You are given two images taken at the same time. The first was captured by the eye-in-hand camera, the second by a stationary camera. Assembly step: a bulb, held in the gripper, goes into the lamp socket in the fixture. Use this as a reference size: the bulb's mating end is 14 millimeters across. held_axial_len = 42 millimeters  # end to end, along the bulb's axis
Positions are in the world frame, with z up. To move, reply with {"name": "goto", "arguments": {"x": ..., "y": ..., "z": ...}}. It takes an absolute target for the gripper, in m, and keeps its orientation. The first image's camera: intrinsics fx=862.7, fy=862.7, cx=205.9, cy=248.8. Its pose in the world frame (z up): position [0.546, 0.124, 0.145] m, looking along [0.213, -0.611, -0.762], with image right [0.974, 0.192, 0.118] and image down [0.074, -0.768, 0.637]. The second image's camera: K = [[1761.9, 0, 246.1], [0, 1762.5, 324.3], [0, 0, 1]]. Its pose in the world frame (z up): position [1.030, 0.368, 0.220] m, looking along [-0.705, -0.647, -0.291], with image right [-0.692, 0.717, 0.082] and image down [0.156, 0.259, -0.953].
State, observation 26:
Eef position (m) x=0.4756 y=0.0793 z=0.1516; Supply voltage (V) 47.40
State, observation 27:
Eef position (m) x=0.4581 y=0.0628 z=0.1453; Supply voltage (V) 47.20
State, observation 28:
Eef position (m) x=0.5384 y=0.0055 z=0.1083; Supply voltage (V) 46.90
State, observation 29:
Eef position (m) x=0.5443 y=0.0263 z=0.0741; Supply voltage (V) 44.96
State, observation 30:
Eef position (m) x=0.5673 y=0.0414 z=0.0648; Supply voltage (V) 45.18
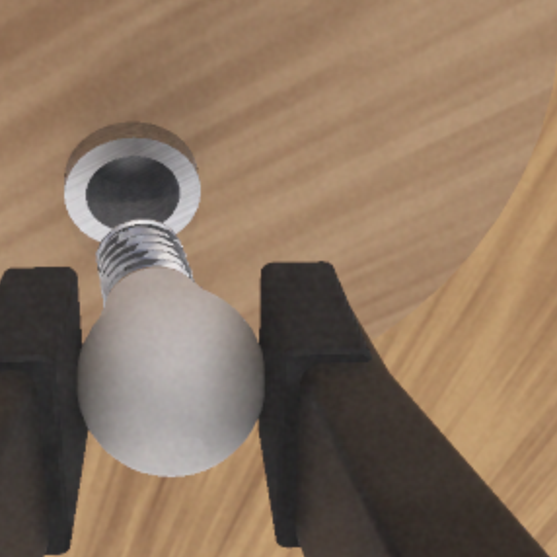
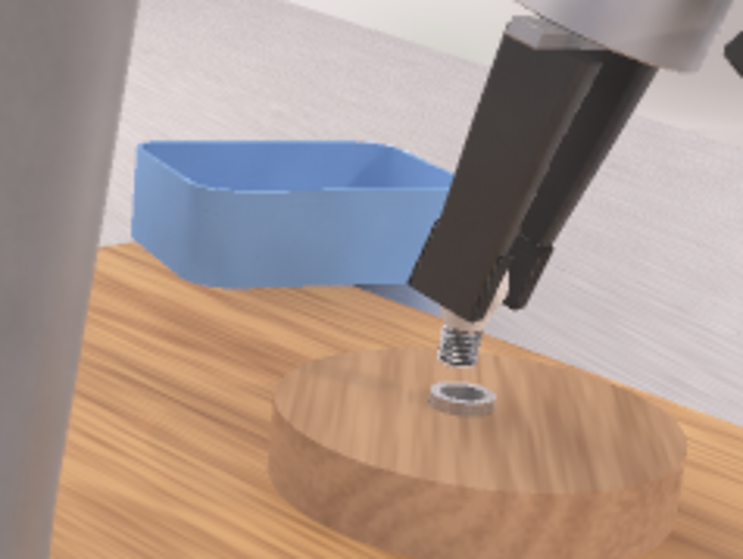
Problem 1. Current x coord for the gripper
0.5673

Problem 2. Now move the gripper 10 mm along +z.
{"name": "goto", "arguments": {"x": 0.5673, "y": 0.0414, "z": 0.0748}}
